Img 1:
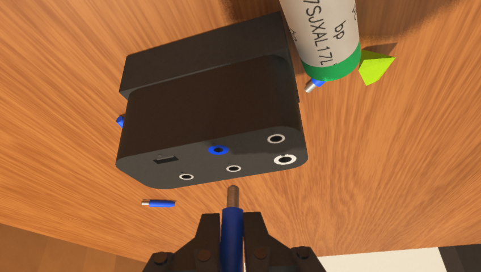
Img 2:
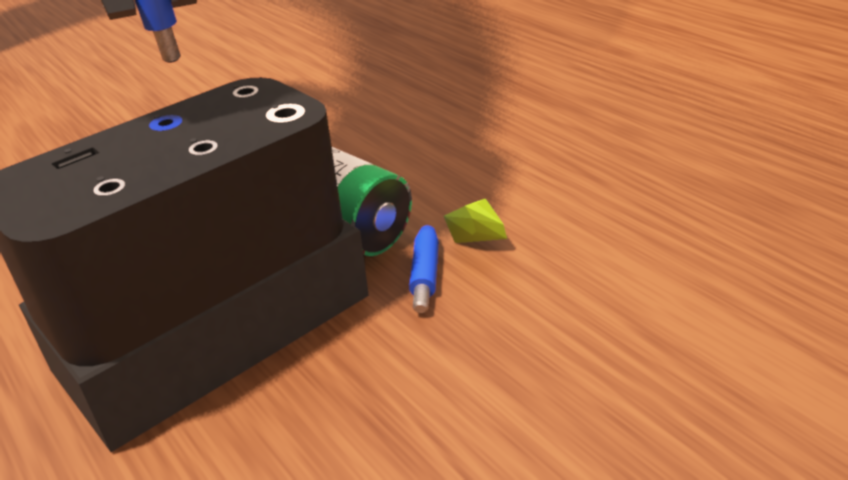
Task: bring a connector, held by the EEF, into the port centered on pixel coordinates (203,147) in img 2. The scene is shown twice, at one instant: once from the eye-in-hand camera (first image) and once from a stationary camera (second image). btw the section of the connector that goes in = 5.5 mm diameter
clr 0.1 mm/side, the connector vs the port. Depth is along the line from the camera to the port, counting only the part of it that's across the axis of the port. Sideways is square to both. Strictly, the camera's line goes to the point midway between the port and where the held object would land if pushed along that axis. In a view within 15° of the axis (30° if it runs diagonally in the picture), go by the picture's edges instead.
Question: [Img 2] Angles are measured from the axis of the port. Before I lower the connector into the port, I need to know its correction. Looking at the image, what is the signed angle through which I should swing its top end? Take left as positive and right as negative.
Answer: -3°

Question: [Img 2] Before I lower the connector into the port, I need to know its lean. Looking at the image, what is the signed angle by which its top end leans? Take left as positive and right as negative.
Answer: 3°

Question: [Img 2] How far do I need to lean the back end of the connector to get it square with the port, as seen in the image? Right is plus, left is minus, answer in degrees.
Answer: 3°

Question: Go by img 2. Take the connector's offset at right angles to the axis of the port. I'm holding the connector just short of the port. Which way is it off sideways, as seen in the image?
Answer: Left.

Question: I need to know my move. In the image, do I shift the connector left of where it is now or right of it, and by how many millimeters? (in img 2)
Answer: Right of it, 2.0 mm

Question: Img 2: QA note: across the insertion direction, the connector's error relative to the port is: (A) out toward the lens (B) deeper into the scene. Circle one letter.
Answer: B
